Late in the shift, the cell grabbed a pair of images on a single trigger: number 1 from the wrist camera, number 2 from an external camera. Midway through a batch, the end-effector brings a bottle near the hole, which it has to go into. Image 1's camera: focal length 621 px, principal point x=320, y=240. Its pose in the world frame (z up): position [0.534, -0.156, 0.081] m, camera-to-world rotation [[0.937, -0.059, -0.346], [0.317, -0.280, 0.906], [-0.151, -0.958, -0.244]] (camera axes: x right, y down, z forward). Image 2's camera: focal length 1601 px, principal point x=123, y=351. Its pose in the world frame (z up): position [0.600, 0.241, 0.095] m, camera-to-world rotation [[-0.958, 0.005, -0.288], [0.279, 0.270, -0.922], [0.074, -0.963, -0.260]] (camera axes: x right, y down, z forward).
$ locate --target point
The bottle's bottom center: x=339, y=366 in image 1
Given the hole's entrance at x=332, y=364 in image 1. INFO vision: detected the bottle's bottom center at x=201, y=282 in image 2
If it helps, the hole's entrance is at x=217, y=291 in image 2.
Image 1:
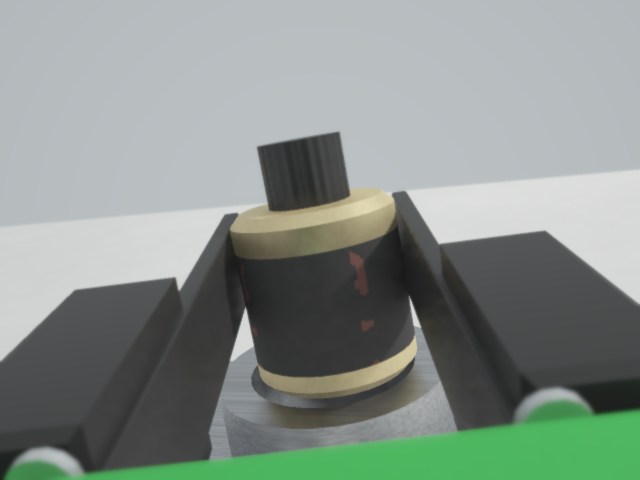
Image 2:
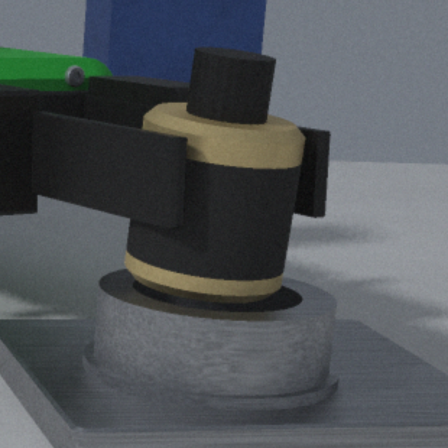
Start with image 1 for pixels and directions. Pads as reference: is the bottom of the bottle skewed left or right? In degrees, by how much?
Right, 3°
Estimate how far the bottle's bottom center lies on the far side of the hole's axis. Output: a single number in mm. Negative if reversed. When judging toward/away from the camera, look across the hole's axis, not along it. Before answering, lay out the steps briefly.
Image 1: bottom at x=339, y=366, hole at x=332, y=364
Image 2: bottom at x=201, y=282, hole at x=217, y=291
Let g be the gap along the axis, d the offset away from image 1's camera, and s the offset to the right in image 1
s ≈ 1.4 mm
In image 1 it looks -0.5 mm out along the axis: 0.9 g + 0.43 d = -0.5
In image 2 it looks -3.3 mm across the axis (right is positive): 0.67 d - 0.74 s = -3.3
Solving: g = 1.1 mm, d = -3.4 mm
Final answer: -3.4
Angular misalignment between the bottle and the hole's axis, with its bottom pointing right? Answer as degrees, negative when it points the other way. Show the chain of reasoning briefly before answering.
Bottom at x=339, y=366
30 mm back along its center line: x=312, y=219
If it were straight, that would be at x=316, y=220
The difference has a component of 3.7 px left
At about 5.31 px/mm, that's 3.7 / 5.31 = 0.7 mm
Its tail end leans asin(0.7 / 30) = 1° that way, so its bottom points right
Final answer: 1
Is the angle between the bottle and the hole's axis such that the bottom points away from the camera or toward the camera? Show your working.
If it were straight, the bottle would be seen about 64° from end-on
It's seen about 68° from end-on
Its tail end leans 68 - 64 = 4° away from the camera, so its bottom points toward the camera
Final answer: Toward
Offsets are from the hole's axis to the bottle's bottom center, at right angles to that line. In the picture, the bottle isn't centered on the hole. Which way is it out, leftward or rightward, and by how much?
Rightward, 1.4 mm
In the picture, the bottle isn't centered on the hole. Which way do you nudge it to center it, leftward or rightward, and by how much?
Leftward, 1.4 mm
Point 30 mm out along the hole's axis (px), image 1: x=309, y=223
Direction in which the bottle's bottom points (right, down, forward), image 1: [0.18, 0.97, 0.18]
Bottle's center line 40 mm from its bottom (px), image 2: x=231, y=81
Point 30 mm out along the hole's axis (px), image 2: x=231, y=139
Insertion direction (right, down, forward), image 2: [-0.07, 0.96, 0.26]
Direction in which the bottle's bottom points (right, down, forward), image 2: [-0.13, 0.95, 0.29]
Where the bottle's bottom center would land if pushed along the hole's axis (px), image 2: x=201, y=287
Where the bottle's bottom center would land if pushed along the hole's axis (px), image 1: x=340, y=371
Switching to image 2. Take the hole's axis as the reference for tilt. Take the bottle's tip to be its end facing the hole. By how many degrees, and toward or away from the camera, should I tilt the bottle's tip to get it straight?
2 degrees, toward the camera.
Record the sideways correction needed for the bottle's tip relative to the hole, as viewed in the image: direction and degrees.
Right, 3°
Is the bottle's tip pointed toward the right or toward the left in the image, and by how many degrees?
Toward the left, 3°
